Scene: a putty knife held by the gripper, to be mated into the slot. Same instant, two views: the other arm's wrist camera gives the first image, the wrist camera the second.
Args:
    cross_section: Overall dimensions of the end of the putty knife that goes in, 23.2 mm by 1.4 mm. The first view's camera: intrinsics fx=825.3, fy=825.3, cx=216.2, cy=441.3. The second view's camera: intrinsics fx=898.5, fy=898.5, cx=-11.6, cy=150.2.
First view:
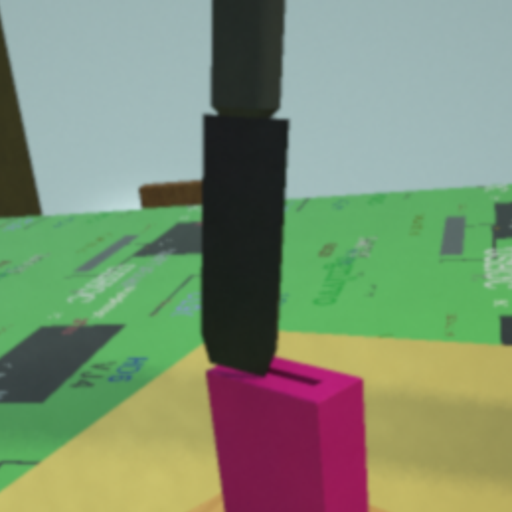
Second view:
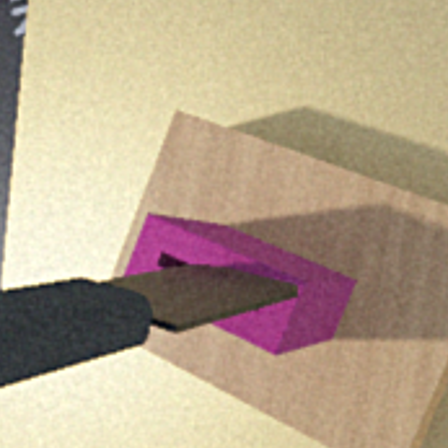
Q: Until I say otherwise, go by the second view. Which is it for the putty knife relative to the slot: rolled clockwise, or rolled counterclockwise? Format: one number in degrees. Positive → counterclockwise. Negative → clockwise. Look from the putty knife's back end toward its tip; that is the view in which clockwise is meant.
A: +11
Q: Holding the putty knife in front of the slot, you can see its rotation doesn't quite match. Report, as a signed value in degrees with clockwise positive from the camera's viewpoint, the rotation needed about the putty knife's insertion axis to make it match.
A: +11 degrees
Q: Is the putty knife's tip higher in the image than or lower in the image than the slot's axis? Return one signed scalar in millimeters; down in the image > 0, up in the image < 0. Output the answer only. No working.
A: -0.8
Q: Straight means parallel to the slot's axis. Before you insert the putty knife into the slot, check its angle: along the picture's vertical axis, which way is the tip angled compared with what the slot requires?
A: Up
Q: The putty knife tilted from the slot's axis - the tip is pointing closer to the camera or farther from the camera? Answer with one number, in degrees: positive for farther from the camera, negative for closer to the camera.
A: -7
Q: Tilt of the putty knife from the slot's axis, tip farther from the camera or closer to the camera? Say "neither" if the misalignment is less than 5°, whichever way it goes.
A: closer
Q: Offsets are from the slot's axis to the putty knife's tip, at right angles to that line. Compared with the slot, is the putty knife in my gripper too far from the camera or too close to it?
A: It's too close to the camera.
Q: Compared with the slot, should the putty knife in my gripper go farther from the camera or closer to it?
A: It should go farther from the camera.
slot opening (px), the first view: (280, 373)
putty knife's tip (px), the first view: (237, 369)
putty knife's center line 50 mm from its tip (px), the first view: (243, 169)
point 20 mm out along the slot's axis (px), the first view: (274, 298)
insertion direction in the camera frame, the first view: [0.12, 0.89, 0.45]
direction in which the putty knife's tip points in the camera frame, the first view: [-0.02, 0.91, 0.42]
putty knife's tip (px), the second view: (258, 276)
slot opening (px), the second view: (208, 280)
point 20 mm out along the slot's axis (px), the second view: (176, 281)
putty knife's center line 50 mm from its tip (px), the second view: (147, 301)
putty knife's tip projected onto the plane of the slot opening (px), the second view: (259, 276)
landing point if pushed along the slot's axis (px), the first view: (237, 373)
